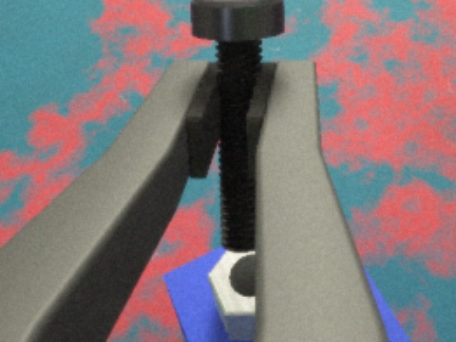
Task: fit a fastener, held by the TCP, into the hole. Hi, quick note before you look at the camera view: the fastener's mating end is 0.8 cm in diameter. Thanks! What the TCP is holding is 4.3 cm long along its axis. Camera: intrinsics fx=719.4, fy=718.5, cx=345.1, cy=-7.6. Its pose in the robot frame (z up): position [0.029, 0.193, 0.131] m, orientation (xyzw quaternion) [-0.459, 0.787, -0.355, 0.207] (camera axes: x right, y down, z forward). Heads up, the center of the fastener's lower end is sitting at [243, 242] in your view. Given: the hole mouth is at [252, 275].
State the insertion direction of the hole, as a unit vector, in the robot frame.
[0.00, 0.00, -1.00]
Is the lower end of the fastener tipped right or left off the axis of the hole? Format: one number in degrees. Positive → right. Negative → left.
-8
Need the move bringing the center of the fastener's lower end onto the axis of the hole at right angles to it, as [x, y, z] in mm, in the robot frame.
[0.4, -0.5, 0.0]
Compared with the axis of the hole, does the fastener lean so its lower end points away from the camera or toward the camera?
toward
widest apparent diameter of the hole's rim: 47 px
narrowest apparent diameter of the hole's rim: 42 px
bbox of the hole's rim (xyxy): [229, 254, 274, 297]
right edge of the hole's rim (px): [274, 269]
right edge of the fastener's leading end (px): [266, 240]
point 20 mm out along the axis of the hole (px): [241, 215]
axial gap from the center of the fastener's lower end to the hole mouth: 12.4 mm
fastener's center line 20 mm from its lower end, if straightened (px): [231, 174]
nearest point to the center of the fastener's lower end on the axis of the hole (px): [245, 239]
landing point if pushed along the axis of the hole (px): [250, 278]
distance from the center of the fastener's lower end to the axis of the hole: 0.7 mm
